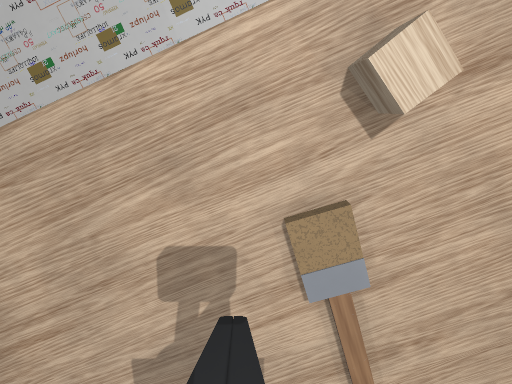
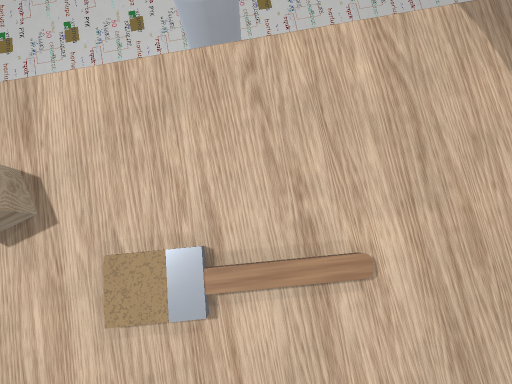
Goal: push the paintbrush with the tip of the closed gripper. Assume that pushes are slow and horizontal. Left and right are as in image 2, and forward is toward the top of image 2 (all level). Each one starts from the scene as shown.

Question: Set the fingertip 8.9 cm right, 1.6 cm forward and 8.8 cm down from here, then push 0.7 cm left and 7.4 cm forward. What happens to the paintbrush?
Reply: It slides, and turns counterclockwise by about 25° (seen from above).

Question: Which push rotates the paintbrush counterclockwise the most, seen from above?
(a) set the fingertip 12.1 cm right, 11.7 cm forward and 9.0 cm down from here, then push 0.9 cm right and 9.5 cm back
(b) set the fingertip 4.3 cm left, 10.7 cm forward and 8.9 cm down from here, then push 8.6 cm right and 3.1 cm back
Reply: (b)

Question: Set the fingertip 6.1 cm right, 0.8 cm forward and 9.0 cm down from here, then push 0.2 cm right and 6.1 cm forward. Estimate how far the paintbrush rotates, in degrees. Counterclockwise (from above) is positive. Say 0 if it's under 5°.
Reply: 0

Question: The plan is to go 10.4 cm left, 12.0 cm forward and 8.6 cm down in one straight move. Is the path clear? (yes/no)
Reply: no

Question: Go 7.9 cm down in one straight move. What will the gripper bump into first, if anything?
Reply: Nothing

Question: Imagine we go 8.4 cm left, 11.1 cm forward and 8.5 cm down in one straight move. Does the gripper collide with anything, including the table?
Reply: Yes
